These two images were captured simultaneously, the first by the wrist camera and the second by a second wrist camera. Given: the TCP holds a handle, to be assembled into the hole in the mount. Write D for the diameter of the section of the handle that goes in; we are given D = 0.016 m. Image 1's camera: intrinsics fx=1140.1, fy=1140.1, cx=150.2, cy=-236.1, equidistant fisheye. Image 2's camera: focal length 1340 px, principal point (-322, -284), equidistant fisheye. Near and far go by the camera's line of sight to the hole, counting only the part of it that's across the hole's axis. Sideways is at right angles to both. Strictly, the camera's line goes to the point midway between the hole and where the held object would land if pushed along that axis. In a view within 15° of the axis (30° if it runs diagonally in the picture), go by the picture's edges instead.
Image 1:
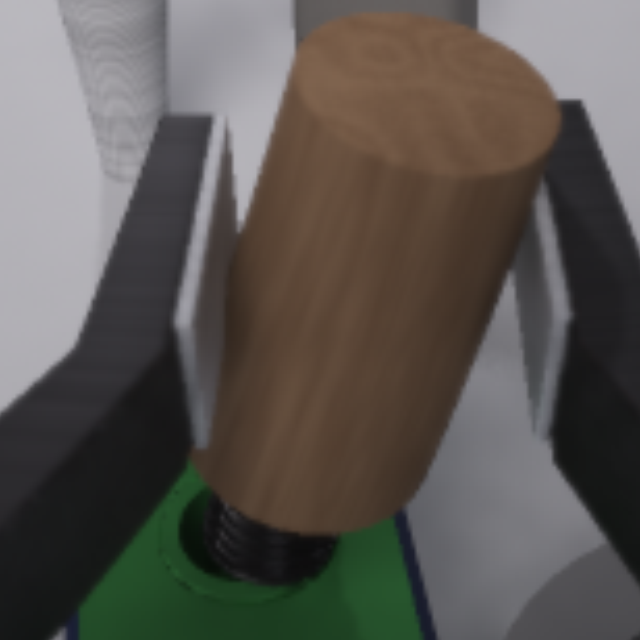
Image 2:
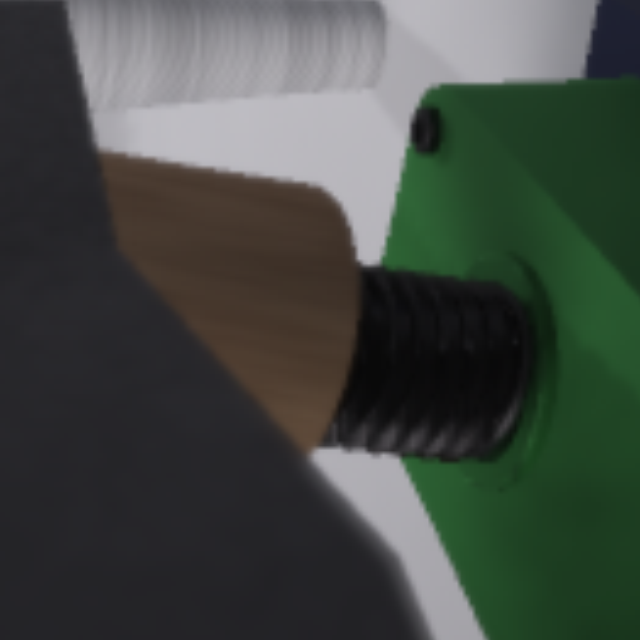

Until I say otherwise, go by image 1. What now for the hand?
Tilt the handle's rear end 13.7° left and 2.5° farther from the camera, pivoting on its tip. Shift the handle 2.1 mm left and 3.0 mm farther from the camera. Then push it straight in.

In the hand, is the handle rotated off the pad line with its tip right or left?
Left

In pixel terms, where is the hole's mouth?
(248, 526)

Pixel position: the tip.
(267, 534)

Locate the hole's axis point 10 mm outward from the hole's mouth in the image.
(243, 481)

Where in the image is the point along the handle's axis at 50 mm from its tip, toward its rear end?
(376, 245)

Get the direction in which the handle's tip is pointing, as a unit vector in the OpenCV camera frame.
[-0.13, 0.93, 0.35]

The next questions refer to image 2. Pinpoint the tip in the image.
(482, 373)

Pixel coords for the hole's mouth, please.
(486, 372)

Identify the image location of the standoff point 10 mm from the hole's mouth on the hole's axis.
(386, 380)

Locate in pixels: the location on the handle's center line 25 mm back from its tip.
(237, 338)

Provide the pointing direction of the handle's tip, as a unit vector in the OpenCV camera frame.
[0.96, 0.27, -0.06]

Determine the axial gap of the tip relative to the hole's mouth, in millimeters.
2.2 mm

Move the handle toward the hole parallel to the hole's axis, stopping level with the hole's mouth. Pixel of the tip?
(504, 371)

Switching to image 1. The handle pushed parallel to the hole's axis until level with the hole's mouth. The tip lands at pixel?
(267, 544)

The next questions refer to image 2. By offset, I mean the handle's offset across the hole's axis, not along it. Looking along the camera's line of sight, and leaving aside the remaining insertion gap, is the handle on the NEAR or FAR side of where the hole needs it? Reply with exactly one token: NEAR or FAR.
NEAR

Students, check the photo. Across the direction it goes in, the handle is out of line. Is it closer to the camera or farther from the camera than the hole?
Closer
